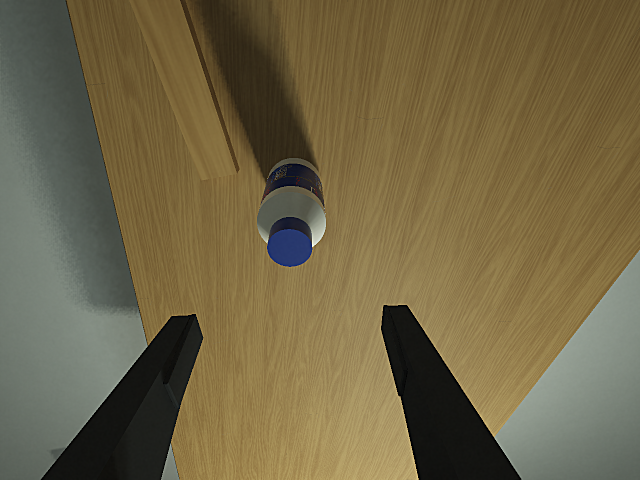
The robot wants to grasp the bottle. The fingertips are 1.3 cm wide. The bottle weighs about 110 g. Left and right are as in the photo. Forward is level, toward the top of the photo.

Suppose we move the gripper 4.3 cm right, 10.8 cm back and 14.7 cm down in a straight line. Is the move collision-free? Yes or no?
Yes
